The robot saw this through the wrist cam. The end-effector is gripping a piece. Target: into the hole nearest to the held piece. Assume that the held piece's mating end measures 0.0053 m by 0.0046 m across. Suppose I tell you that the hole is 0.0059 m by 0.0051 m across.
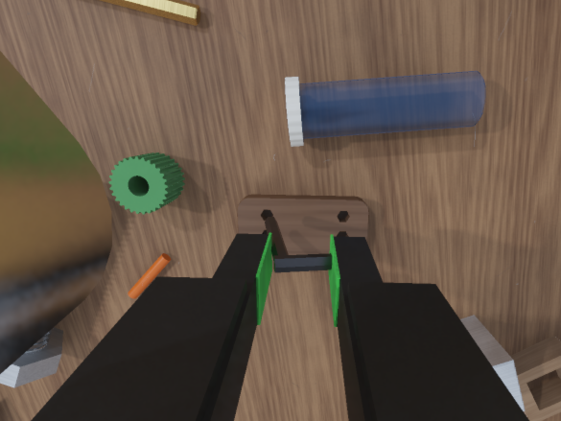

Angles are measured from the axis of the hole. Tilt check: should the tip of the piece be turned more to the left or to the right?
right
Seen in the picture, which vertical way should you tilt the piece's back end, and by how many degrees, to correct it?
Up, 3°
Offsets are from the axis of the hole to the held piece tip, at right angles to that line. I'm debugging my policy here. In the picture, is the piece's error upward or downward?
Upward
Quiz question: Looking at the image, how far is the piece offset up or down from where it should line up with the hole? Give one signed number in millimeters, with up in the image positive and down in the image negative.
+1 mm
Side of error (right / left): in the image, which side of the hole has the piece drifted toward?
Right
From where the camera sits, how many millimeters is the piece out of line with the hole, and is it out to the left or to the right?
3 mm, to the right
